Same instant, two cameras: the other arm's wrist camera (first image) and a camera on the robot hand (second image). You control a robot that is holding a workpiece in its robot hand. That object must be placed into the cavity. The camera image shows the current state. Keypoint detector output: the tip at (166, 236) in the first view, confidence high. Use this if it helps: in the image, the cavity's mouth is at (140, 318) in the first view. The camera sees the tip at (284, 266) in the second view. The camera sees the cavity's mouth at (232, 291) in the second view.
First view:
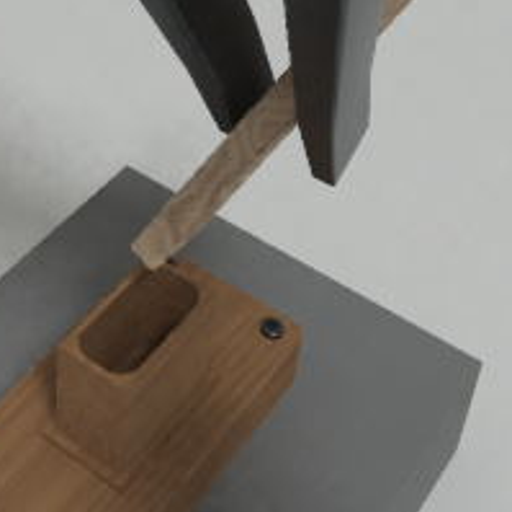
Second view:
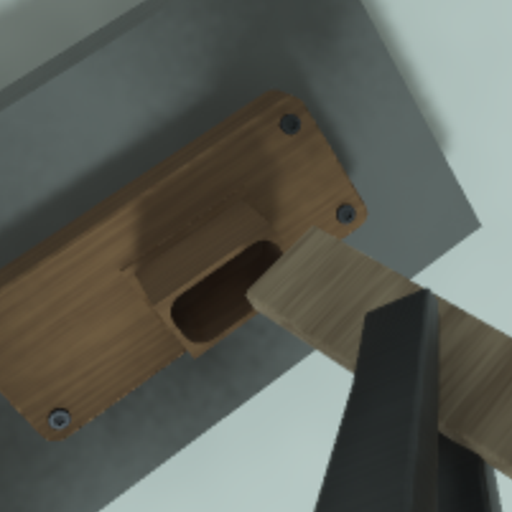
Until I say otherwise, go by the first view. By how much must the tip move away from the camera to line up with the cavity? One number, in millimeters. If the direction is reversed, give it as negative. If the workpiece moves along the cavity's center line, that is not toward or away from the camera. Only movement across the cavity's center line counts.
-10.5
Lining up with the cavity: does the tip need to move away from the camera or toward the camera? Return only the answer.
Toward
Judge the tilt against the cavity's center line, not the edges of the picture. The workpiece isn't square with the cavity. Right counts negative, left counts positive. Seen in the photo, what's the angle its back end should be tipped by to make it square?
28°
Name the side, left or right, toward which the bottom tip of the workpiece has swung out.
left
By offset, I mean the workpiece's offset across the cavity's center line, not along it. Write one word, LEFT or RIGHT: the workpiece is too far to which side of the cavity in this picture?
RIGHT
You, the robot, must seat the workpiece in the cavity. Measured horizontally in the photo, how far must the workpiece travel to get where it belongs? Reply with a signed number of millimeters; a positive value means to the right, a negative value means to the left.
-3.4 mm
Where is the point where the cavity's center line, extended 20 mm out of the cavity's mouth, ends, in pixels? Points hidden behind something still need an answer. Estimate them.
(147, 237)
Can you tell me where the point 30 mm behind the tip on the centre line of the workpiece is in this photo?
(261, 132)
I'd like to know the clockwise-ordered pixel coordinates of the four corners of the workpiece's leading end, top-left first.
(128, 246), (180, 203), (203, 227), (152, 272)
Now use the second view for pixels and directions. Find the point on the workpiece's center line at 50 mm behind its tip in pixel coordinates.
(484, 388)
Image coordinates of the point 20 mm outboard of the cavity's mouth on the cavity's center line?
(260, 325)
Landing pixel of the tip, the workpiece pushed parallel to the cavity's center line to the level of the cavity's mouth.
(269, 252)
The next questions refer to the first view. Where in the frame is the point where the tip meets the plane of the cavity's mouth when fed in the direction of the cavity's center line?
(163, 276)
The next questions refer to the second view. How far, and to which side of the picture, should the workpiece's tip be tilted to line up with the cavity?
24° to the right
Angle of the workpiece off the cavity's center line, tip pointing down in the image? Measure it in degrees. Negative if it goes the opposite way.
-13
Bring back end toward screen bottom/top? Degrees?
Toward screen top, 13°
